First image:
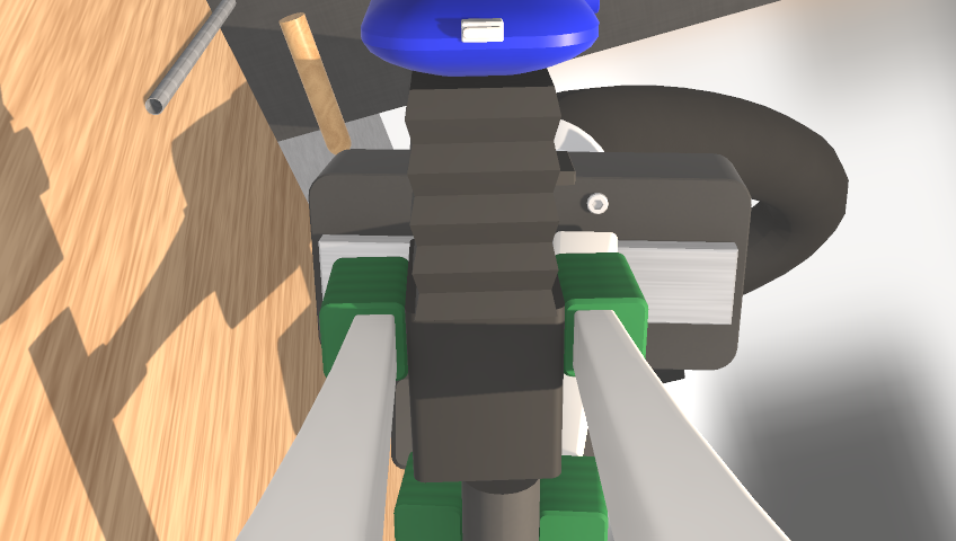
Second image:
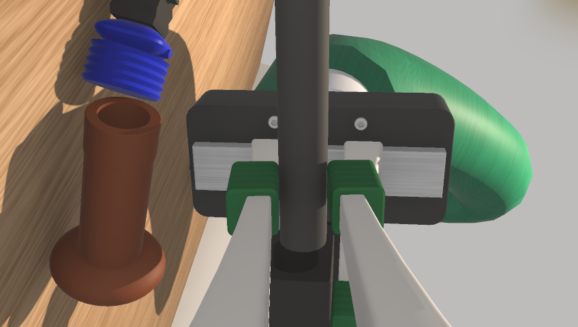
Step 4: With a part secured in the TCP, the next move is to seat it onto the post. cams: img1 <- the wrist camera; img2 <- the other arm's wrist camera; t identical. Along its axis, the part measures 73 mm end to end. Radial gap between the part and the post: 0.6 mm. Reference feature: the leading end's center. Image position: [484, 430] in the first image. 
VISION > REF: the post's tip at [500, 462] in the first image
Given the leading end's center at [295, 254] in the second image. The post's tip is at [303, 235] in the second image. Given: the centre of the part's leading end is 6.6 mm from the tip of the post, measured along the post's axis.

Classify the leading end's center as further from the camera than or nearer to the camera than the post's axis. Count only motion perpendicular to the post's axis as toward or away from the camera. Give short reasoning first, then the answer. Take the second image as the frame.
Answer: Leading end at [295, 254], post at [303, 235]
Gap along the axis ≈ 6.6 mm
Pushed straight on, it lands at [295, 230]
Its miss has a component of 5.0 px further from the camera
Scale that way ≈ 2.11 px/mm
Offset = 5.0 / 2.11 = 2.4 mm
Answer: Further
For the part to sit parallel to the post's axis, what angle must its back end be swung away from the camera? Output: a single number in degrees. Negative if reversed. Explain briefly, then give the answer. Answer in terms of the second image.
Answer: Leading end at [295, 254]
20 mm back along its center line: [295, 319]
If it were straight, that would be at [296, 320]
The difference has a component of 1.2 px further from the camera
At about 2.47 px/mm, that's 1.2 / 2.47 = 0.5 mm
Its back end leans asin(0.5 / 20) = 1° that way, so its leading end points nearer to the camera
Answer: -1
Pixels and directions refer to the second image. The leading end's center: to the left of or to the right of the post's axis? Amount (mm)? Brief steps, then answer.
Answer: Leading end at [295, 254], post at [303, 235]
Gap along the axis ≈ 6.6 mm
Pushed straight on, it lands at [295, 230]
Its miss has a component of 8.4 px to the left
Scale that way ≈ 4.19 px/mm
Offset = 8.4 / 4.19 = 2.0 mm
Answer: Left, 2.0 mm
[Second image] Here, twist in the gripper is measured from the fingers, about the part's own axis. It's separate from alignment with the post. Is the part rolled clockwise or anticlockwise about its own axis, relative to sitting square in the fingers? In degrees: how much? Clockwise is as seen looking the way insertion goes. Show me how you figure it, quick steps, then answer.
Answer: Across its leading end, its midline runs from [258, 252] to [333, 256]
Square in the fingers, that would run from [258, 252] to [333, 256]
So it's rolled about 0°
Answer: 0 deg
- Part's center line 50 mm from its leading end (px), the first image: [478, 56]
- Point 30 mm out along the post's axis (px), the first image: [500, 262]
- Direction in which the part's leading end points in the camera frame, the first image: [0.02, 0.91, 0.42]
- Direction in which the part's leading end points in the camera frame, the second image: [-0.01, -0.91, -0.42]
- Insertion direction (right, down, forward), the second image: [-0.01, -0.92, -0.40]
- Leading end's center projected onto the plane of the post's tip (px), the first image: [484, 472]
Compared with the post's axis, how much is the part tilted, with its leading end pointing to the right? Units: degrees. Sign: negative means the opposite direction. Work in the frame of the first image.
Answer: +1
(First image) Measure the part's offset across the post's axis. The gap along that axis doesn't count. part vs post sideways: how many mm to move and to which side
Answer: 2.1 mm, right
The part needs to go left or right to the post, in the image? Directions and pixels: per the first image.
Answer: Right
